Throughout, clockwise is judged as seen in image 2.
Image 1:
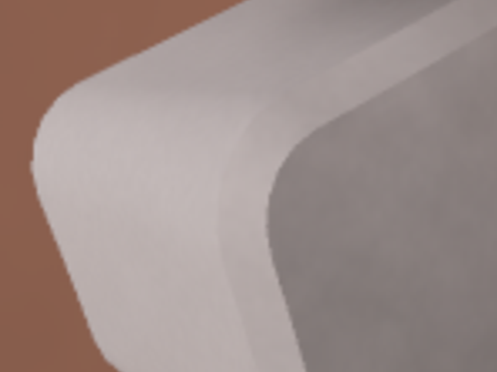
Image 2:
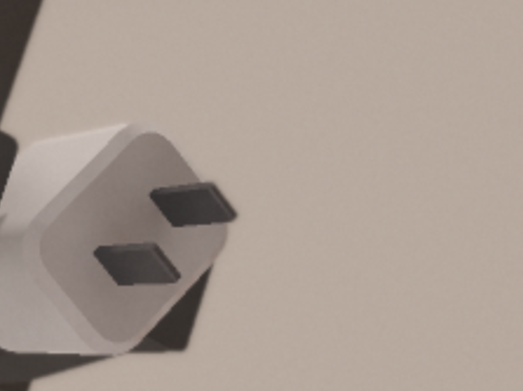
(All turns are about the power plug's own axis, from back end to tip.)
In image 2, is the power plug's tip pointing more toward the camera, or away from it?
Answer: Toward
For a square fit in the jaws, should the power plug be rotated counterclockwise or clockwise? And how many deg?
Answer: Counterclockwise, 25°
